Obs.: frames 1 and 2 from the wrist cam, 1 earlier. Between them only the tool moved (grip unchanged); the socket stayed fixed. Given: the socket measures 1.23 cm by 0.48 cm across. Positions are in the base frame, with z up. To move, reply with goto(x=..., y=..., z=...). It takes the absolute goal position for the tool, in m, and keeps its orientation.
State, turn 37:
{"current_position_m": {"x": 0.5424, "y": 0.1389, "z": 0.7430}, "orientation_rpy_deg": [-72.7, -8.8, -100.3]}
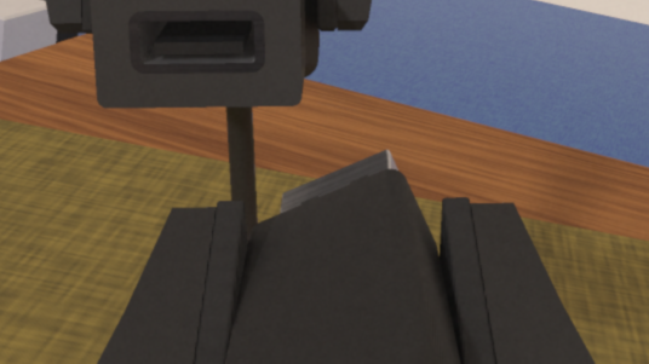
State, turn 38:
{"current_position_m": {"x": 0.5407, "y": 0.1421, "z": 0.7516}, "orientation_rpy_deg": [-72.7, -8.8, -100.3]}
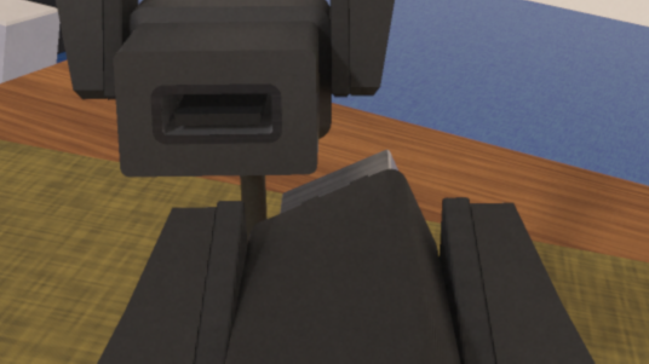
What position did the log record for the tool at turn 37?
{"x": 0.5424, "y": 0.1389, "z": 0.7430}
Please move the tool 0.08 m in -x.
goto(x=0.4607, y=0.1421, z=0.7516)
